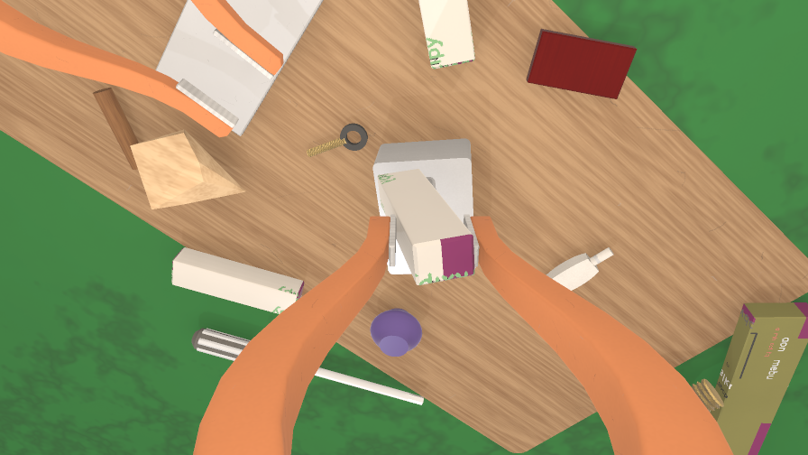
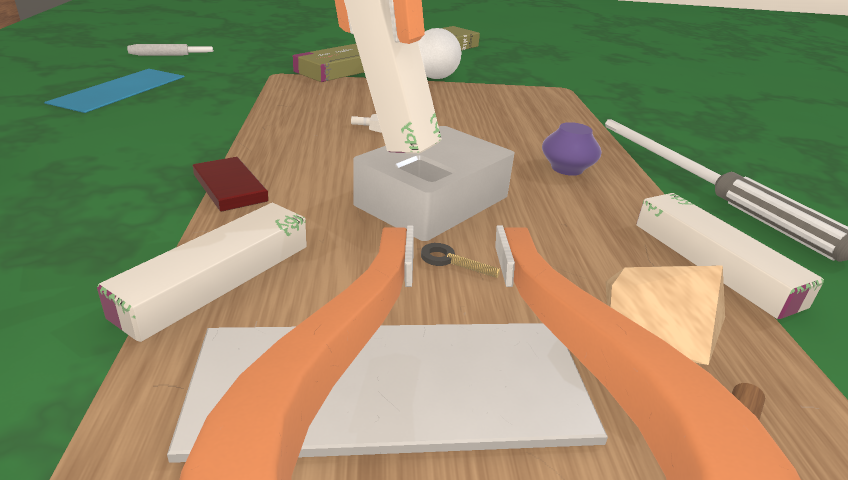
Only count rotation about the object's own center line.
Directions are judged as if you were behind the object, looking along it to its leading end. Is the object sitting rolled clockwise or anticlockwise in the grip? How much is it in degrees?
anticlockwise, 6 degrees

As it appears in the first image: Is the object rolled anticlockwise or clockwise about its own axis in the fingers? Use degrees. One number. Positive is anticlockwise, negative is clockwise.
6

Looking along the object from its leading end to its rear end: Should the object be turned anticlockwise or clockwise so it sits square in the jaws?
anticlockwise
